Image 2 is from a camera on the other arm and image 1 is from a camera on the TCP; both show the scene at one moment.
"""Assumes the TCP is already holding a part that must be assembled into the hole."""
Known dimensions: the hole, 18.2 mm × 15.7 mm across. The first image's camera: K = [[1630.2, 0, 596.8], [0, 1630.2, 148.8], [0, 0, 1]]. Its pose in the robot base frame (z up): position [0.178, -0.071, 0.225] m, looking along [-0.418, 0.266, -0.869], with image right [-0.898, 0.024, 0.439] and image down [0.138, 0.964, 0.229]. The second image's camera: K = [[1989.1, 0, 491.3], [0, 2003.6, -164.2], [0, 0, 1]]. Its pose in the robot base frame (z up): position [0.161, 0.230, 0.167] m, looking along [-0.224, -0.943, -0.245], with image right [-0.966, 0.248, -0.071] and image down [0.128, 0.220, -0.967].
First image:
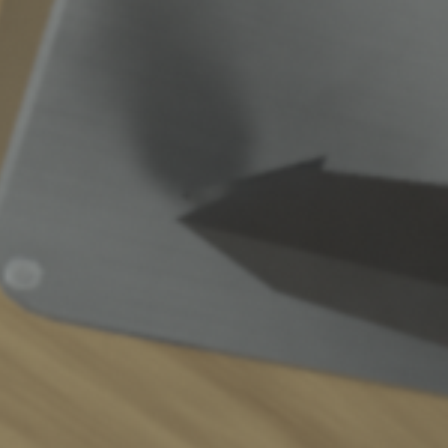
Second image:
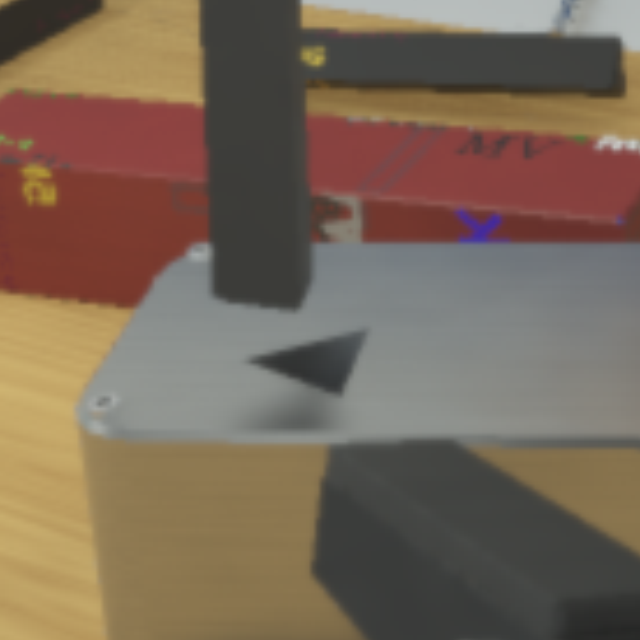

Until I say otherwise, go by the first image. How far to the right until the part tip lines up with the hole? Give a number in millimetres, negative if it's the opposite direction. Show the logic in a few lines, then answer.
Tip at (245, 225), hole at (264, 214)
Gap along the axis ≈ 8.8 mm
Pushed straight in, it lands at (226, 205)
Its miss has a component of 37.4 px to the left
Scale that way ≈ 8.25 px/mm
Offset = 37.4 / 8.25 = 4.5 mm
So: 4.5
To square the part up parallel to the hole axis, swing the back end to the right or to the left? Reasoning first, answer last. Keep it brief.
Tip at (245, 225)
50 mm back along its center line: (418, 264)
If it were straight, that would be at (386, 376)
The difference has a component of 39.7 px to the right
At about 10.81 px/mm, that's 39.7 / 10.81 = 3.7 mm
Its back end leans asin(3.7 / 50) = 4° that way, so its tip points to the left
So: Left
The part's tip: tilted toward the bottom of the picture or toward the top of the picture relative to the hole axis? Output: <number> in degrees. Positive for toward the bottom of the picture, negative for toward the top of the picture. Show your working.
Tip at (245, 225)
50 mm back along its center line: (418, 264)
If it were straight, that would be at (386, 376)
The difference has a component of 101.5 px toward the top of the picture
At about 10.57 px/mm, that's 101.5 / 10.57 = 9.6 mm
Its back end leans asin(9.6 / 50) = 11° that way, so its tip points toward the bottom of the picture
So: 11
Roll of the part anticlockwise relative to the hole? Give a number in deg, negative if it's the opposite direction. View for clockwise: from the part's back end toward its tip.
8
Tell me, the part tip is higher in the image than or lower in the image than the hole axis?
Higher
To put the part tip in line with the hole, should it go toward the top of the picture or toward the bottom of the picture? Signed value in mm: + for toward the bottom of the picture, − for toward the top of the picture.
1.7
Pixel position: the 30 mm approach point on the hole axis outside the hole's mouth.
(338, 289)
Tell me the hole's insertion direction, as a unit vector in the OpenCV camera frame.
[-0.44, -0.23, 0.87]
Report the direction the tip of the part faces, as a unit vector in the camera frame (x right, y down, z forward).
[-0.50, -0.03, 0.87]
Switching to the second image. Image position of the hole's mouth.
(317, 360)
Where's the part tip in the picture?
(276, 300)
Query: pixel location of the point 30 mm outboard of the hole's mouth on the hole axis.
(296, 151)
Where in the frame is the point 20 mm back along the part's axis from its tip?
(269, 150)
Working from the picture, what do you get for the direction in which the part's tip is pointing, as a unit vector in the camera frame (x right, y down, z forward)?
[0.04, 1.00, 0.04]
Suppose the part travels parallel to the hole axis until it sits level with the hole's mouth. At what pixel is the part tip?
(282, 360)
